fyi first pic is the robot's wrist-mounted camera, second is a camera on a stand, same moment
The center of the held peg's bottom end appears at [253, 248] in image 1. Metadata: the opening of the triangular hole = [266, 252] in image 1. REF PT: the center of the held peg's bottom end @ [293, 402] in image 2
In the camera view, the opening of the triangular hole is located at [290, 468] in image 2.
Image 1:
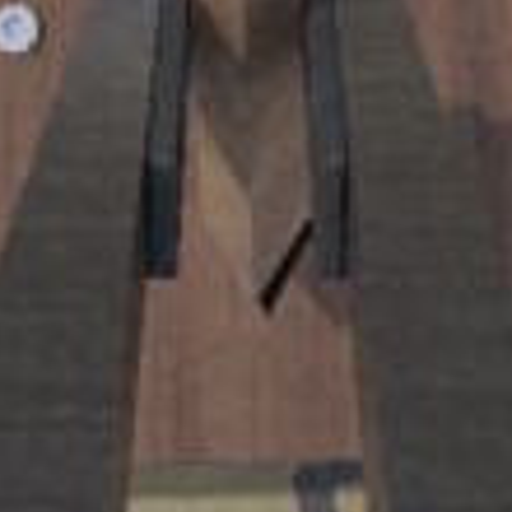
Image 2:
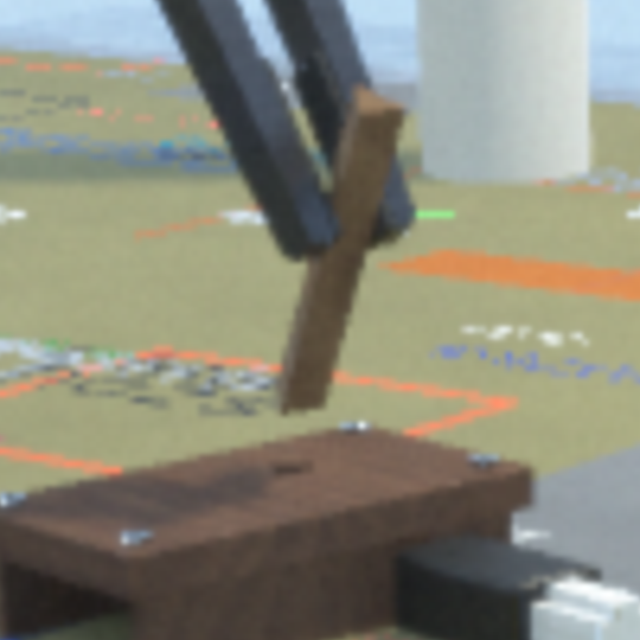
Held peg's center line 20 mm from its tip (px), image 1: [249, 125]
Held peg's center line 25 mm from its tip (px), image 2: [329, 267]
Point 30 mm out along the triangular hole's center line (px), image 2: [283, 279]
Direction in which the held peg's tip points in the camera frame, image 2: [-0.24, 0.74, 0.62]
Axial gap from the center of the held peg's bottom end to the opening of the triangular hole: 10.4 mm
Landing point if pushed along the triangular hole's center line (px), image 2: [295, 467]
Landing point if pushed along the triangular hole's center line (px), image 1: [254, 253]
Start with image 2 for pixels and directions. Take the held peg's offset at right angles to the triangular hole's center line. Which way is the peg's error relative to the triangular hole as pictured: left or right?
Right
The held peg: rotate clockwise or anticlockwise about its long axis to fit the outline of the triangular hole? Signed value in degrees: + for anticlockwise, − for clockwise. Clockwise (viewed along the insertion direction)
2
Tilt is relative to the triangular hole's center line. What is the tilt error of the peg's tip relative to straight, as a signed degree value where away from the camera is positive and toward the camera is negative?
+20°
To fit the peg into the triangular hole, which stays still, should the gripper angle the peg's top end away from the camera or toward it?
Angle the top end 20 degrees away from the camera.
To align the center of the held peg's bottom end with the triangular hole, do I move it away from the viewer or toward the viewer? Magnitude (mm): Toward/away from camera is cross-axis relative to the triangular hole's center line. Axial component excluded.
0.7 mm toward
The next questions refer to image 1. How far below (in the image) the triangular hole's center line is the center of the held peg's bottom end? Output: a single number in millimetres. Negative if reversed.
0.1
